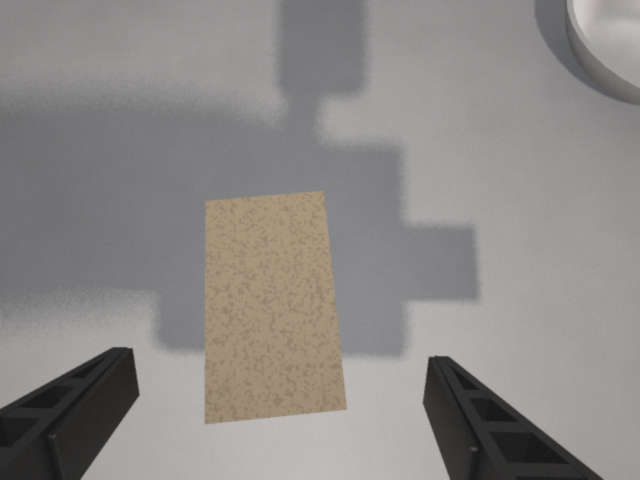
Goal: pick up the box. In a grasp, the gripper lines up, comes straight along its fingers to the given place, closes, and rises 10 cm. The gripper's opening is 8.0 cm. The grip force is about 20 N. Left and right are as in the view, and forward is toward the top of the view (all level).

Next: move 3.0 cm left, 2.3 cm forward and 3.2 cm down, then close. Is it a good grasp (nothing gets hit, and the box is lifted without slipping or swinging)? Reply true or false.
false

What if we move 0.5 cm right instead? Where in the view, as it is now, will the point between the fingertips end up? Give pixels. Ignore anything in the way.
(299, 375)

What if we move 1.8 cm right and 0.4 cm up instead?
(345, 376)

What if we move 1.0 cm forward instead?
(282, 336)

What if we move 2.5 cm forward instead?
(282, 286)

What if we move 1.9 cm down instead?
(286, 372)

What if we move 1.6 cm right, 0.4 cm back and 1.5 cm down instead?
(337, 387)
